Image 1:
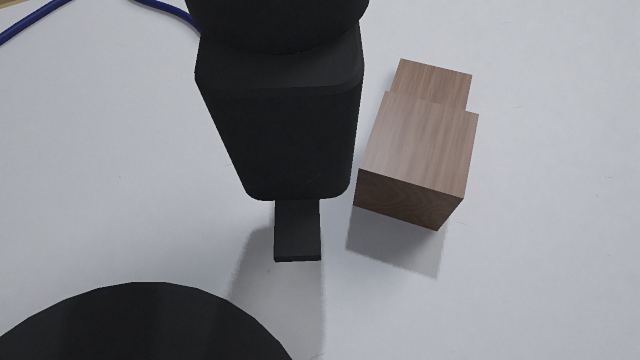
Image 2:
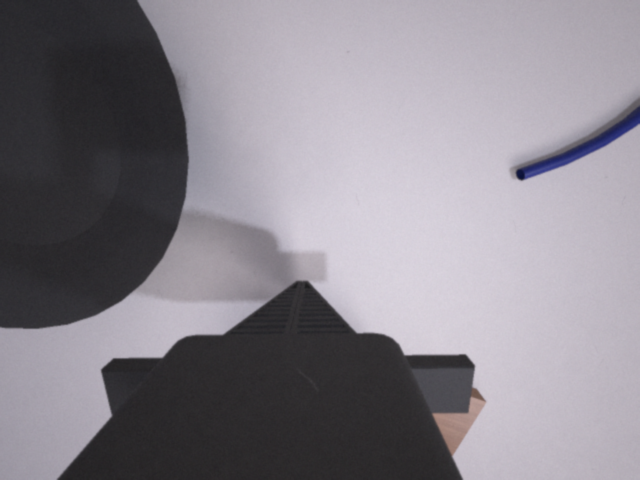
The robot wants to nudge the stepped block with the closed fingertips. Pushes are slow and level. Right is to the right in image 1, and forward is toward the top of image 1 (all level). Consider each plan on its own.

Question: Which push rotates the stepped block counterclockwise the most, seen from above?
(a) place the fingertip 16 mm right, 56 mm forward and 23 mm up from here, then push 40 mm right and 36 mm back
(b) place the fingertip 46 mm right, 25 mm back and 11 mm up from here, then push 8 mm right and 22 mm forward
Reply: (a)

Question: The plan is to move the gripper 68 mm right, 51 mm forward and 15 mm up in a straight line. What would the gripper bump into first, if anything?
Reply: The stepped block

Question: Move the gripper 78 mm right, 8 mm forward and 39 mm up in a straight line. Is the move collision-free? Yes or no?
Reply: No

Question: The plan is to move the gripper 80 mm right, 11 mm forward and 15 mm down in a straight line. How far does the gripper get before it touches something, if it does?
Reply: About 16 mm
